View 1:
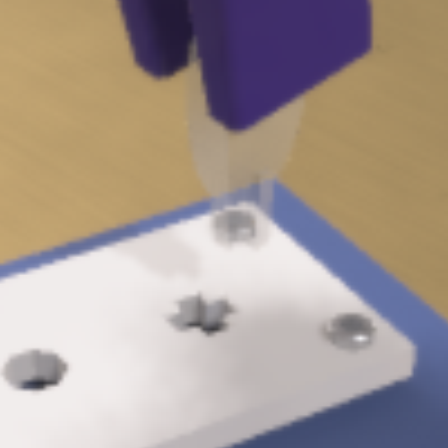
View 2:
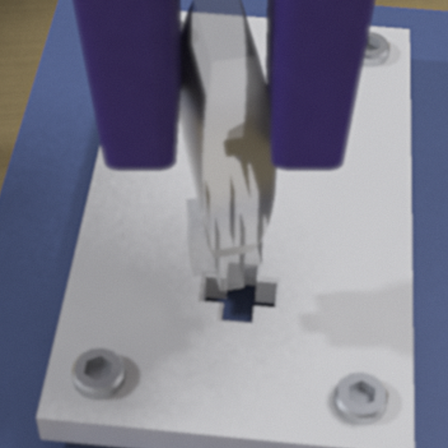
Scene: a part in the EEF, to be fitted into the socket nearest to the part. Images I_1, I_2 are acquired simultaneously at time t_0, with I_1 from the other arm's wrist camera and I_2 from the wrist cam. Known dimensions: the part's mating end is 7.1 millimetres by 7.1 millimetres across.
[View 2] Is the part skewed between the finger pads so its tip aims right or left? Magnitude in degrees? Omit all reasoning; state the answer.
0°
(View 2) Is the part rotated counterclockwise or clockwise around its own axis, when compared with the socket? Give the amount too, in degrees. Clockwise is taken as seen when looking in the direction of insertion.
counterclockwise, 17°
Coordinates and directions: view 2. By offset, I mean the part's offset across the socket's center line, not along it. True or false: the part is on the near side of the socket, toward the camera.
True
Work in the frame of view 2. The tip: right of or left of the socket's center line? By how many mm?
left, 1.7 mm
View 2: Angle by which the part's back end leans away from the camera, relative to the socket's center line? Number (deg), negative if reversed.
-1
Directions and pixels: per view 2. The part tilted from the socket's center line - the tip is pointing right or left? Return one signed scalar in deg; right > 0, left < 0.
1
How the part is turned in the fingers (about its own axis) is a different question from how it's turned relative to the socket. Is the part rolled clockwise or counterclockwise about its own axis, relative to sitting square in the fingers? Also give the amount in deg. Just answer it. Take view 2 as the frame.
counterclockwise, 11°
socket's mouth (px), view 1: [201, 312]
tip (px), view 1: [239, 234]
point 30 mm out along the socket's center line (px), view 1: [201, 79]
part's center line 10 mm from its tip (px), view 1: [243, 157]
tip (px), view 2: [224, 262]
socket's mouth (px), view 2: [240, 289]
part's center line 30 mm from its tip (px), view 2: [225, 40]
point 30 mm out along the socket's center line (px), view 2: [249, 91]
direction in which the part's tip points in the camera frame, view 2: [0.00, 0.63, 0.78]
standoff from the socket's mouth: 10.3 mm
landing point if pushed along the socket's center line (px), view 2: [223, 320]
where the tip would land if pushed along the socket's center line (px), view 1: [238, 307]
